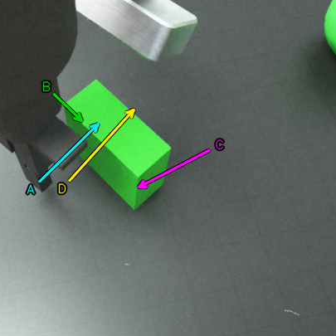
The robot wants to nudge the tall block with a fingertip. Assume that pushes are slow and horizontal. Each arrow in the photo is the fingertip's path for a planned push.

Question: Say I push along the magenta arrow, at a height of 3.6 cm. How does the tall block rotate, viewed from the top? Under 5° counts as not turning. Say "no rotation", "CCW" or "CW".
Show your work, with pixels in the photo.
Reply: The push goes from (209, 150) to (139, 187).
In the photo, it goes mostly left.
The center of mass is at (116, 147).
The push's line passes below the center of mass.
Pushing left, below the center of mass, turns it clockwise.
Answer: CW
